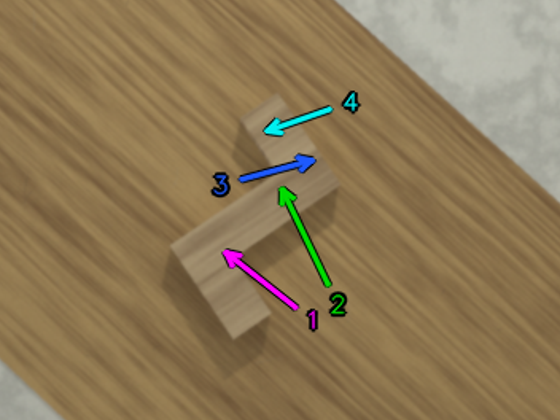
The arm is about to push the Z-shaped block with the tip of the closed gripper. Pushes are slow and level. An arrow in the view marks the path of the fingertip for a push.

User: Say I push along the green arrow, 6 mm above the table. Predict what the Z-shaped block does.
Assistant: It slides, and turns counterclockwise by about 15° (seen from above).
